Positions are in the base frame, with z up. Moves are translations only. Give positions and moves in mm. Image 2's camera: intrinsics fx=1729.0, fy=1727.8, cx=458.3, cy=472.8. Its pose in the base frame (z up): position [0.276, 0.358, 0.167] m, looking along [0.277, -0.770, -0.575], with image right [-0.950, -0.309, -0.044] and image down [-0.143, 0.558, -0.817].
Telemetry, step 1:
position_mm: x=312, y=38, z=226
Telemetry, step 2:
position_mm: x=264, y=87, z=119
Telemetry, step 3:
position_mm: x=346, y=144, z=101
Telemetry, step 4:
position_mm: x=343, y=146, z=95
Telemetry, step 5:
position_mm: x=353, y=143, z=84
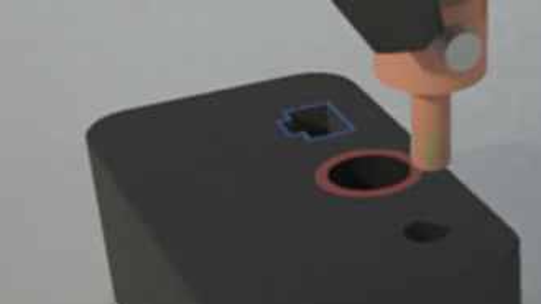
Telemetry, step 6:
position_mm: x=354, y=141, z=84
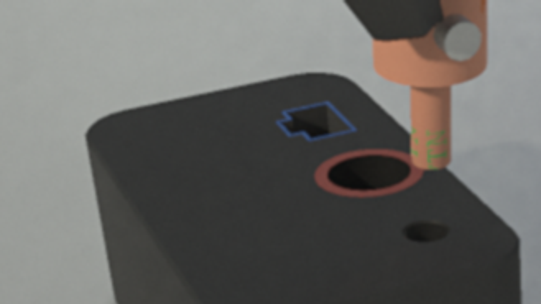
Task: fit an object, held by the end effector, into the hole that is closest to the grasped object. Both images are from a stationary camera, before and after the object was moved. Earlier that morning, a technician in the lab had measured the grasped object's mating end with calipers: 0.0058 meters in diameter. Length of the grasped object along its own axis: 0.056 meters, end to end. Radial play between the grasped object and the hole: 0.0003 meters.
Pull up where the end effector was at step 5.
x=353, y=143, z=84

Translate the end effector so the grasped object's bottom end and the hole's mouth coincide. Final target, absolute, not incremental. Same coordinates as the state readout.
x=354, y=146, z=75
